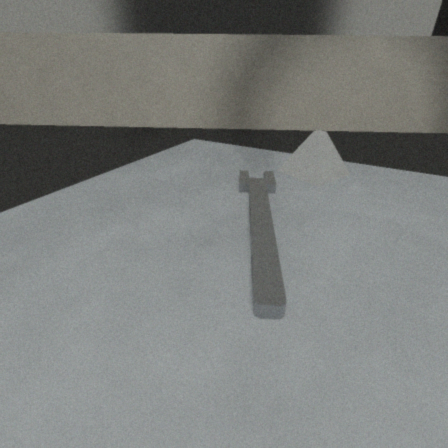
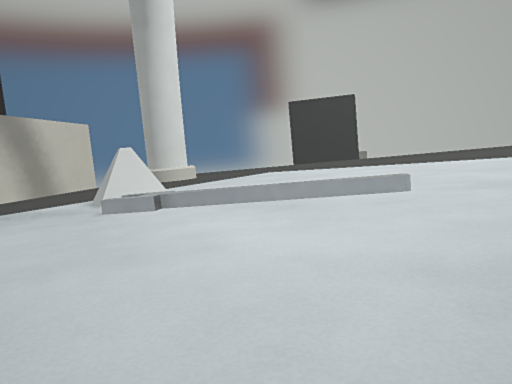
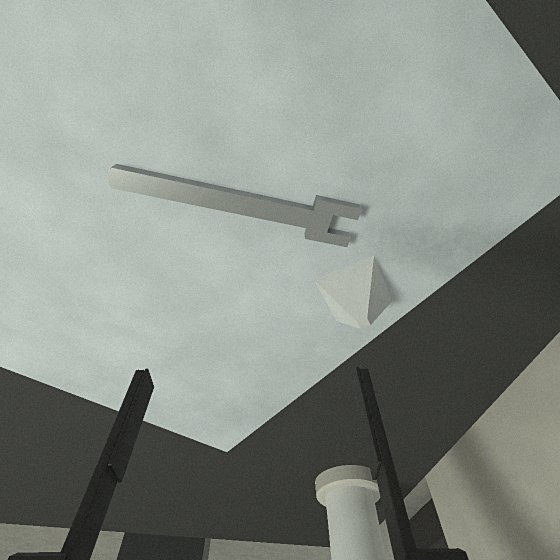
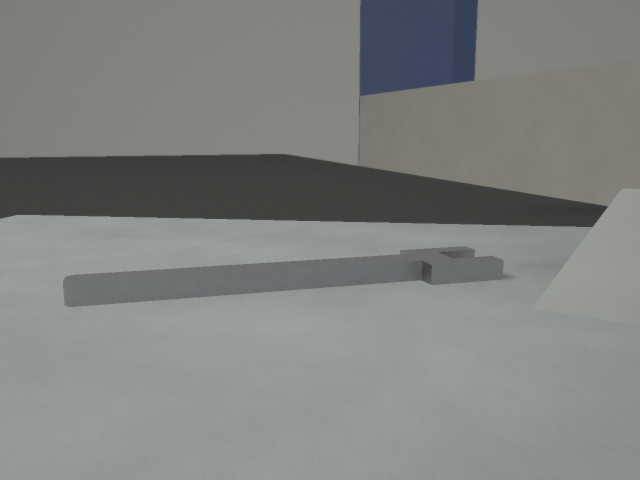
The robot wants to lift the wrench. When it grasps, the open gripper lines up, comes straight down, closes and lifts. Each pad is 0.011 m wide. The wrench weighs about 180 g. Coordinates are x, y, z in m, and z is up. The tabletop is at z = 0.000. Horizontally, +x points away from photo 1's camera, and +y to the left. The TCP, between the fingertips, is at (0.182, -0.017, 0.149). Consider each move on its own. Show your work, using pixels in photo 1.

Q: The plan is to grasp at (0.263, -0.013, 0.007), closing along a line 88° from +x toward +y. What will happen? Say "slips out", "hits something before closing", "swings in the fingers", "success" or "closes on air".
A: Open fingertips: (212, 166) and (289, 167)
Their height above the table: 0.007 m
Way in: a finger hits the plastic pyramid at (294, 156).
Answer: hits something before closing

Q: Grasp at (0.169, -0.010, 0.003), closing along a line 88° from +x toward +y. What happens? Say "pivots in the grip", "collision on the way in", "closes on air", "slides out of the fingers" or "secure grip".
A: Open fingertips: (203, 213) and (310, 215)
Their height above the table: 0.003 m
Way in: clear.
The fingers overlap it by 0.005 m from their tips.
Width at the pads: 0.013 m
Once gripped, the pads press on it head-on.
Weight: about 180 g
Center of mass: (259, 212), 0.002 m horizontally from the middle of where it's gripped
The pads can hold that.
Answer: secure grip
